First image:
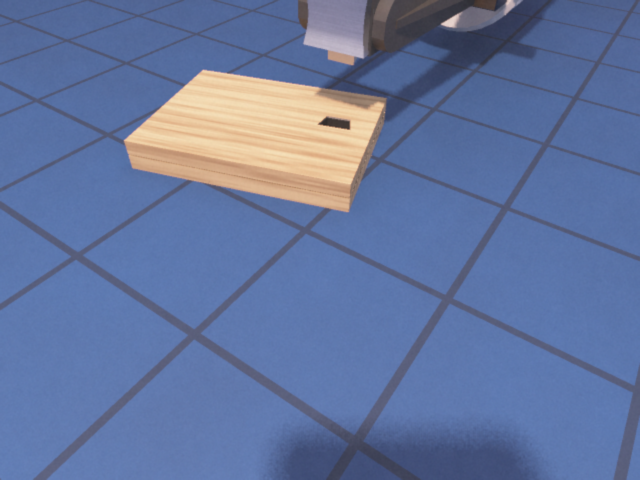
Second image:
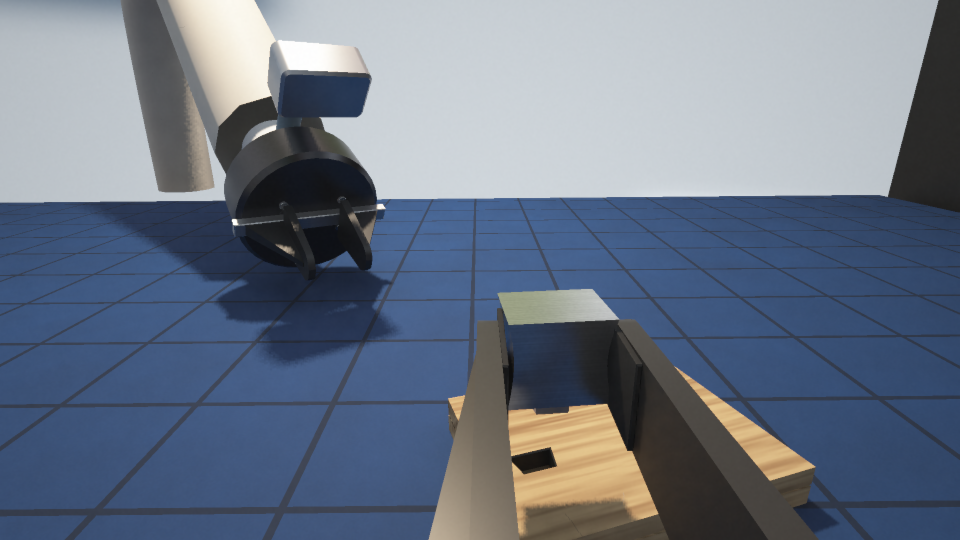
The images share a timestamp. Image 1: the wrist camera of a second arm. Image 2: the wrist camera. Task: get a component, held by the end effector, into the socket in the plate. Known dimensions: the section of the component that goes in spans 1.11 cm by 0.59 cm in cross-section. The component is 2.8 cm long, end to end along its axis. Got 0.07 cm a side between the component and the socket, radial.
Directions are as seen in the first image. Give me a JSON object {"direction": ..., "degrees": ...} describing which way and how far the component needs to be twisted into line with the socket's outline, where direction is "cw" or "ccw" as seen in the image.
{"direction": "ccw", "degrees": 12.5}

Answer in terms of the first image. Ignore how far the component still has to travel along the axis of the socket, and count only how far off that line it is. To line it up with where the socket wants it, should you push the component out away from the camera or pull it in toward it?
Pull in

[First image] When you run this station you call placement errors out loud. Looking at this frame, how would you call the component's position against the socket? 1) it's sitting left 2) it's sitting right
2

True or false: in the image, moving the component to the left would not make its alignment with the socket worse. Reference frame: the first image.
True

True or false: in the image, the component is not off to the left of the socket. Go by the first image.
True
